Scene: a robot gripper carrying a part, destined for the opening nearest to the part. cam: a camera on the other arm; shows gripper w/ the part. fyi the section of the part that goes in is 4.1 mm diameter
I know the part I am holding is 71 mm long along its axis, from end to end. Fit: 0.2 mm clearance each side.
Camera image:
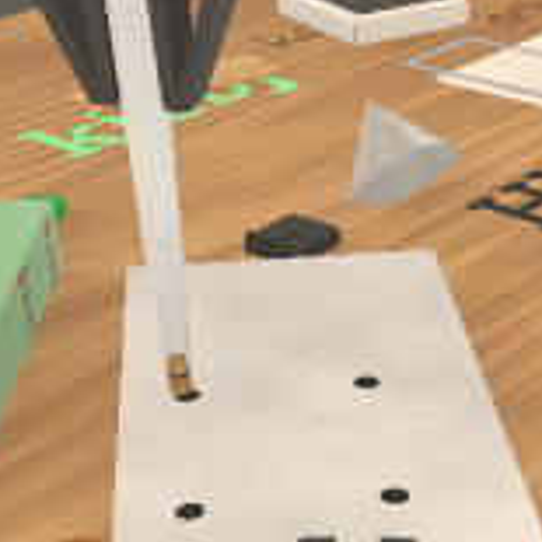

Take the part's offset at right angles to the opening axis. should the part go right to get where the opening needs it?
yes

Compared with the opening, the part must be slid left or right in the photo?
Right

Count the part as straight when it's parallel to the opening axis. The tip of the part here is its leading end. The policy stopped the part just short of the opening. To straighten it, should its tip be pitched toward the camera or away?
Its tip should be pitched toward the camera.

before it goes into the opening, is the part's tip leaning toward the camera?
no
